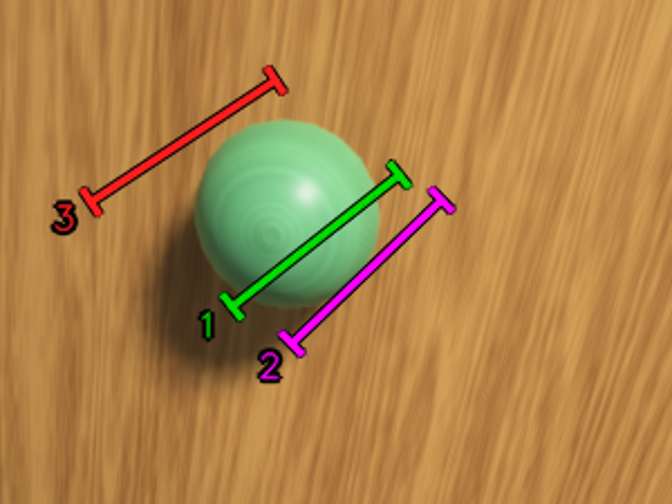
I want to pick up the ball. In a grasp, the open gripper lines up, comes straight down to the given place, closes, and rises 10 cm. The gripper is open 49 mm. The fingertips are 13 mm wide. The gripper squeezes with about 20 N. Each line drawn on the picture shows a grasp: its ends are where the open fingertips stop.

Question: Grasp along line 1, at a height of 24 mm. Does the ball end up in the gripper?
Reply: Yes
